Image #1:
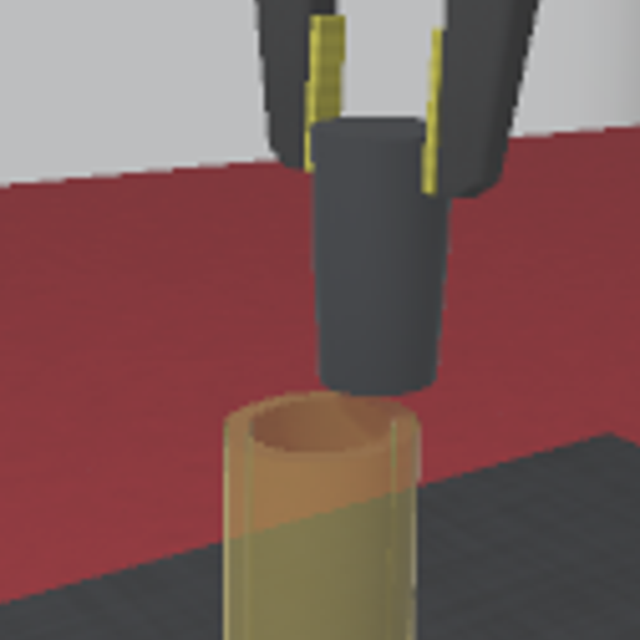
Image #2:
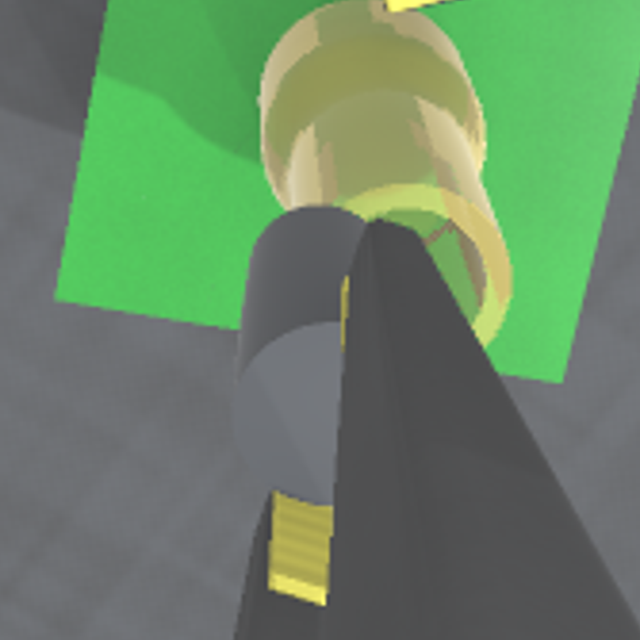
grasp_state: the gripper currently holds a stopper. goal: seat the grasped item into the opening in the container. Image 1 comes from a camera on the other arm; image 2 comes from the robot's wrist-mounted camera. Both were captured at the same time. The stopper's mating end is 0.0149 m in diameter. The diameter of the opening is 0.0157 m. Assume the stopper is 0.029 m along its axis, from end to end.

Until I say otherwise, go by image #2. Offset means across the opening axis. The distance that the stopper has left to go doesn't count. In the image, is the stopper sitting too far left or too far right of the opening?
Left
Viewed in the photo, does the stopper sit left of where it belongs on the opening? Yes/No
Yes
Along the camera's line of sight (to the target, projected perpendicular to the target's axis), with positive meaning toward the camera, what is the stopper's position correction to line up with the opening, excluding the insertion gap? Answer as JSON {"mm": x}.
{"mm": -4.2}
